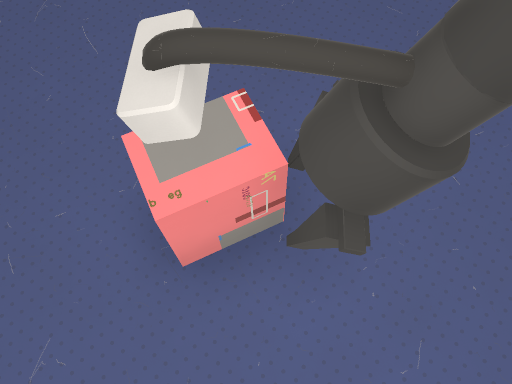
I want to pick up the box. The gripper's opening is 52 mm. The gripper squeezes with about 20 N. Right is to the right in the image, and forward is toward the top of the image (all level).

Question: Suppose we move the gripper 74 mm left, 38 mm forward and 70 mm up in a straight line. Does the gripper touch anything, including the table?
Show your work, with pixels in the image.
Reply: Path of the gripper's tip: (294, 202) to (172, 96)
Height above the table: 14 mm to 84 mm
After 27 mm, a finger hits the box at (258, 213).
Answer: Yes.
